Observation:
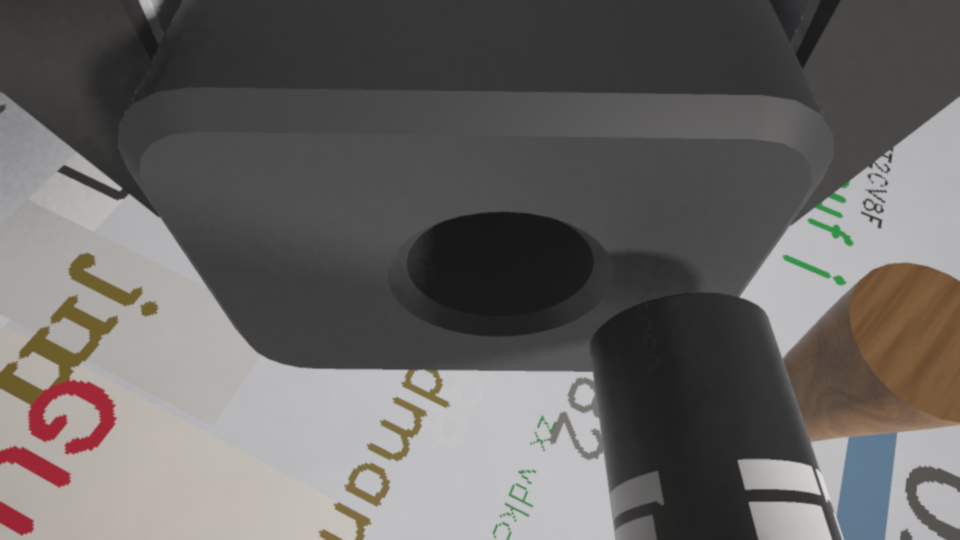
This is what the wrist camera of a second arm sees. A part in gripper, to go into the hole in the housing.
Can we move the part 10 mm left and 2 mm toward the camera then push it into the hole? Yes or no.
Yes. It's already straight, so go ahead.
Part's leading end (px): [675, 334]
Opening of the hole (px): [500, 283]
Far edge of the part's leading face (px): [670, 368]
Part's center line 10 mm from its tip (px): [714, 505]
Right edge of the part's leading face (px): [762, 324]
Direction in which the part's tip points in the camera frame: [-0.02, -0.82, 0.57]
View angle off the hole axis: 57 degrees
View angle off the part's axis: 63 degrees

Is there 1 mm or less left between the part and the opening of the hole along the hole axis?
No
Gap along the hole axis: 3 mm
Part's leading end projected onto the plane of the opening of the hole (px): [665, 286]
